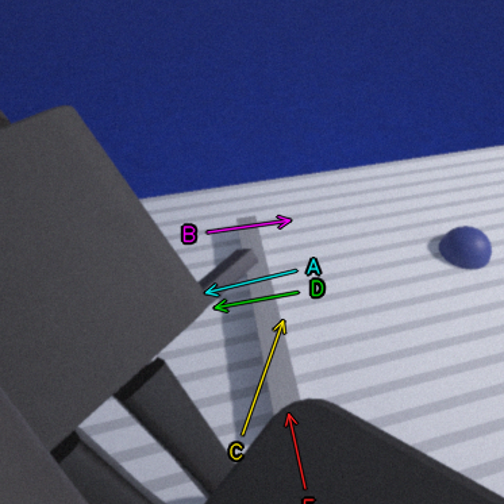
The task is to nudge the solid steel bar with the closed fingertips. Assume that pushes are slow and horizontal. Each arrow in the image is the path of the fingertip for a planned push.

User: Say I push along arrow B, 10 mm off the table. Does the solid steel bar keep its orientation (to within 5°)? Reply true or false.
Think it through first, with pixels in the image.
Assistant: The push goes from (207, 232) to (289, 220).
In the image, it goes mostly right.
The center of mass is at (264, 306).
The push's line passes above the center of mass.
Pushing right, above the center of mass, turns it clockwise.
Answer: false
